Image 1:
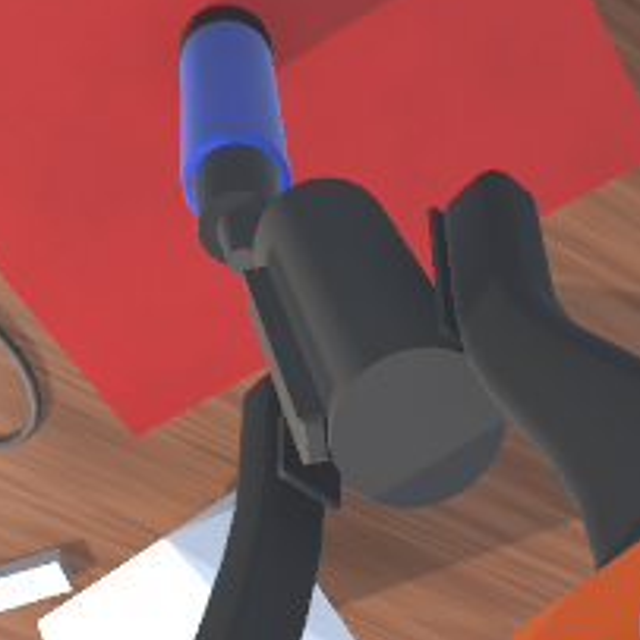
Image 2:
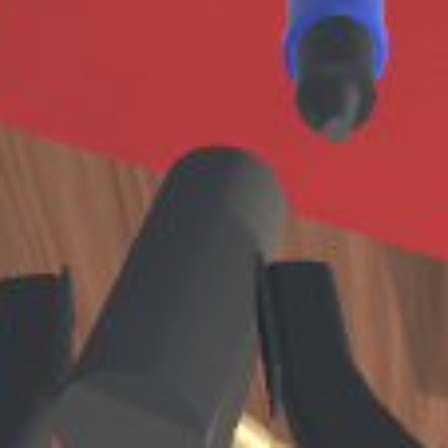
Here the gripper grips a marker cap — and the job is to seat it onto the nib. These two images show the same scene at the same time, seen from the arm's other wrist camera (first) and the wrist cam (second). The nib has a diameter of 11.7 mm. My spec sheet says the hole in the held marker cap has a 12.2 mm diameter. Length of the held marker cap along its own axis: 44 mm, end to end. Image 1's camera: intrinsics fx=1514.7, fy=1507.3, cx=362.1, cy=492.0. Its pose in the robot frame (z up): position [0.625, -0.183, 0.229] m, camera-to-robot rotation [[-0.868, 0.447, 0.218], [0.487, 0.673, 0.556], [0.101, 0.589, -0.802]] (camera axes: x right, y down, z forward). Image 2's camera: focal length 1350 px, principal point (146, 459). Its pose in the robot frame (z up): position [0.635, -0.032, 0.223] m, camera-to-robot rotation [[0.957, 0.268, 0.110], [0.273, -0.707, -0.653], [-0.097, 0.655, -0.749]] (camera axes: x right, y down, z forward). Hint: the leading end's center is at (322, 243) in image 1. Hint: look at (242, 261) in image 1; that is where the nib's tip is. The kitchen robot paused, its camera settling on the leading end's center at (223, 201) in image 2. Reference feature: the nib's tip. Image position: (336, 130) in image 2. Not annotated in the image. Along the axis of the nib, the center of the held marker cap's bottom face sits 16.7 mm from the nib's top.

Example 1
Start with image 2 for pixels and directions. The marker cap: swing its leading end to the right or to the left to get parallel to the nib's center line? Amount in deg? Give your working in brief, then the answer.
Leading end at (223, 201)
30 mm back along its center line: (164, 348)
If it were straight, that would be at (207, 352)
The difference has a component of 43.4 px to the left
At about 9.77 px/mm, that's 43.4 / 9.77 = 4.4 mm
Its back end leans asin(4.4 / 30) = 8° that way, so its leading end points to the right
So: left, 8 degrees
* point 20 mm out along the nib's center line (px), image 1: (249, 346)
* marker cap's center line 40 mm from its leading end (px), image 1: (407, 407)
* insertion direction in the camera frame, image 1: [-0.10, -0.59, 0.80]
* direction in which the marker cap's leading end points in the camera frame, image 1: [-0.20, -0.49, 0.85]
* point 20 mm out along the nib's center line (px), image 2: (337, 212)
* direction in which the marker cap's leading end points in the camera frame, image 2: [0.24, -0.64, 0.73]
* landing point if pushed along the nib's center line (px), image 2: (230, 134)
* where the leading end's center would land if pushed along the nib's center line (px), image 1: (311, 178)
